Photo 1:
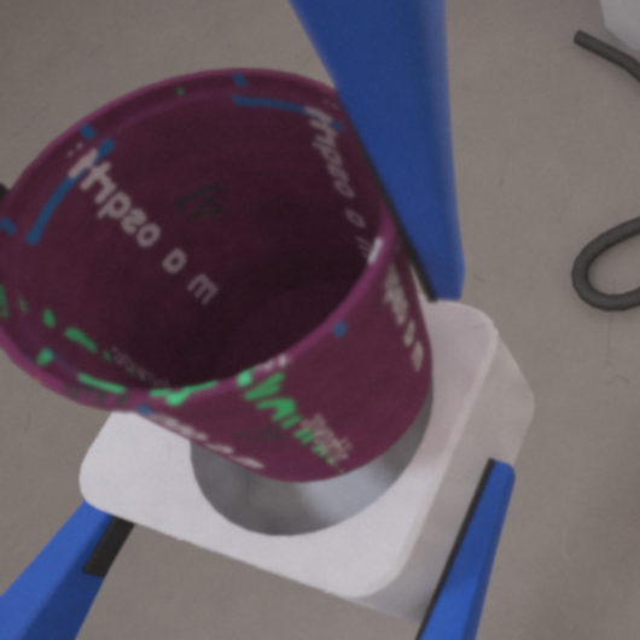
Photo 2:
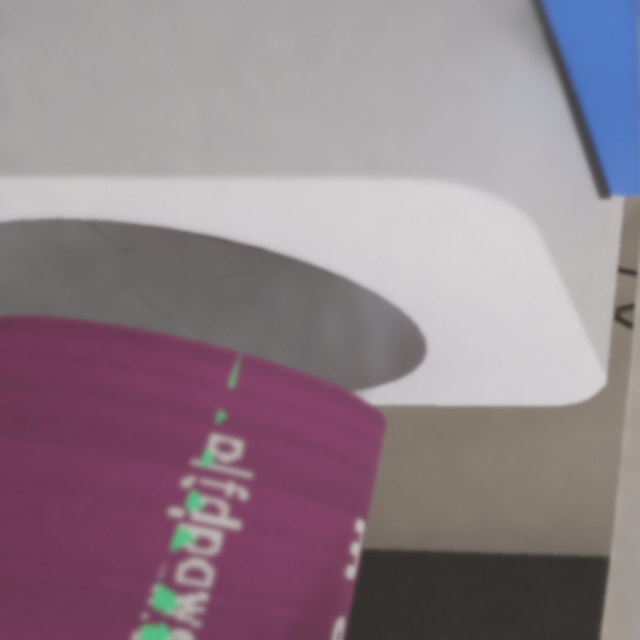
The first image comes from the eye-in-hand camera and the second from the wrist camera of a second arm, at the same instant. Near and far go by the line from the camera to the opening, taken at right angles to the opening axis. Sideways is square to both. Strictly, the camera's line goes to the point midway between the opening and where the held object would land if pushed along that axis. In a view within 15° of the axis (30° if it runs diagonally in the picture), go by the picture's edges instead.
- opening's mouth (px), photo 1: [311, 408]
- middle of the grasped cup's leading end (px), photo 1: [321, 374]
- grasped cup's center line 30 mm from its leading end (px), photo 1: [234, 266]
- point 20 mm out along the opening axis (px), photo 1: [239, 351]
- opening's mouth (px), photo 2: [197, 323]
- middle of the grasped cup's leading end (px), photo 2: [193, 384]
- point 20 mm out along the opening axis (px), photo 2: [122, 566]
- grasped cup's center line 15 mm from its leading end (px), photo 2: [124, 562]
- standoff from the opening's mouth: 4.0 mm
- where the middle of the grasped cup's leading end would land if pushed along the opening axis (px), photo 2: [206, 342]
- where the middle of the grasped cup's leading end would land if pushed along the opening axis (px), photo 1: [332, 384]
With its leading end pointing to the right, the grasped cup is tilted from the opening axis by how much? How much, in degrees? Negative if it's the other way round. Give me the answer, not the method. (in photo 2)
4
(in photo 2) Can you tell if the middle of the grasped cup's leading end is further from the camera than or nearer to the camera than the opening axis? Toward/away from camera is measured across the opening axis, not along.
further
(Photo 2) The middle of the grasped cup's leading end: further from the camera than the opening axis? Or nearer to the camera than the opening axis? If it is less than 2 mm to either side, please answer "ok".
further
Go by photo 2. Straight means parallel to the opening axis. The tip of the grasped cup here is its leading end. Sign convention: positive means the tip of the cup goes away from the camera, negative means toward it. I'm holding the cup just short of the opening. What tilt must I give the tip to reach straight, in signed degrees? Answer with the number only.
6
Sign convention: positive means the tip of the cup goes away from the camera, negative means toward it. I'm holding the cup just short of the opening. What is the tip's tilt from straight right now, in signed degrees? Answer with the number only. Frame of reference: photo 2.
-6
